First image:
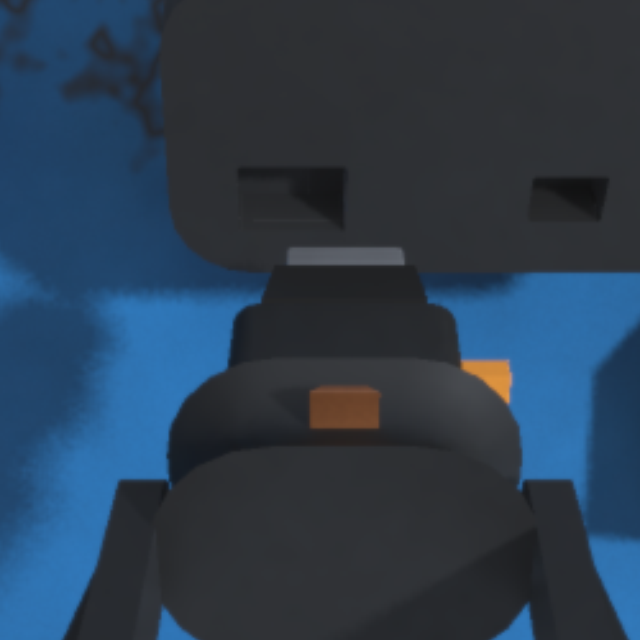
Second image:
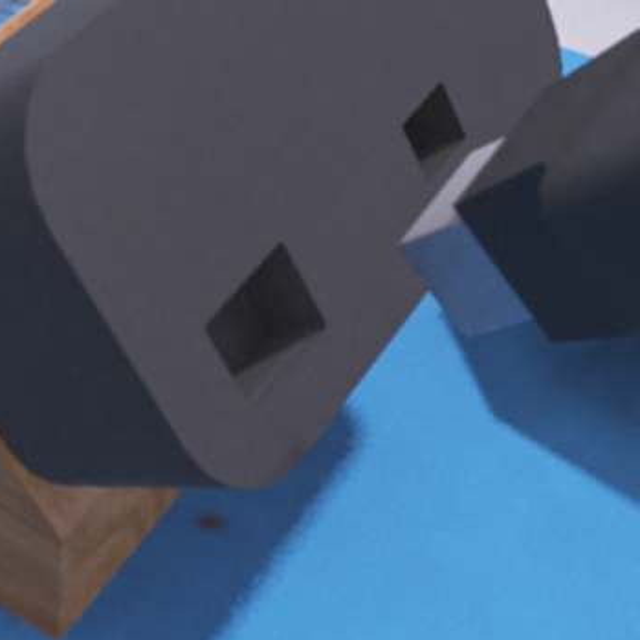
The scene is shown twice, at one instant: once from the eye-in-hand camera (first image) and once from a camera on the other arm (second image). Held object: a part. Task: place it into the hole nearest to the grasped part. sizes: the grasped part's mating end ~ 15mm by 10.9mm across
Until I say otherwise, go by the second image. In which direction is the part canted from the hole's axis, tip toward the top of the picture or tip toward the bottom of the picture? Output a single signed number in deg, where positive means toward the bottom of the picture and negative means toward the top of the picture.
9

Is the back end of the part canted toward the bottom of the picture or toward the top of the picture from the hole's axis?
up

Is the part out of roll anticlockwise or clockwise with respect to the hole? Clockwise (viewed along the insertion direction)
anticlockwise

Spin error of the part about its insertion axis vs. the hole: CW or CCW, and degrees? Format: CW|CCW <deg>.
CCW 2

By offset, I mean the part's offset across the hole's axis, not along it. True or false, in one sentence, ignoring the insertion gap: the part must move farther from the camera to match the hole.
False, it must not move farther from the camera.

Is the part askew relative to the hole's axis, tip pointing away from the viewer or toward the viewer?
away

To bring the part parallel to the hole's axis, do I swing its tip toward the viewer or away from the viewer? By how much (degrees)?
toward, 8°
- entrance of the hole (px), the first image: (292, 199)
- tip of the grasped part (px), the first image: (344, 282)
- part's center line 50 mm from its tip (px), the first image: (344, 517)
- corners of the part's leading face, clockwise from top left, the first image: (290, 247), (399, 247), (397, 315), (291, 315)
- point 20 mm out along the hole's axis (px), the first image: (294, 291)
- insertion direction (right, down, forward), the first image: [-0.04, -0.70, 0.72]
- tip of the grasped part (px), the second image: (464, 244)
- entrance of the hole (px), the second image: (268, 327)
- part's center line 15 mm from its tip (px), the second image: (608, 191)
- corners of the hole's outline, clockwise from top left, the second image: (281, 239), (328, 327), (255, 417), (202, 327)
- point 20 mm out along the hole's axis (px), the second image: (436, 305)
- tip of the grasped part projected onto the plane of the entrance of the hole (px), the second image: (291, 274)
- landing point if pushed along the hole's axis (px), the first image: (338, 188)

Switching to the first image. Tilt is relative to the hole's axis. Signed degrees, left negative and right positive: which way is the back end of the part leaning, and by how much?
-2°

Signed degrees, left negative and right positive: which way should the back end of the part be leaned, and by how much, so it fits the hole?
+2°

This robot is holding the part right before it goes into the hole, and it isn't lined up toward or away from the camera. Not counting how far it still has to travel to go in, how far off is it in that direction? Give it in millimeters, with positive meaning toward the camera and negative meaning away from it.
+1.7 mm
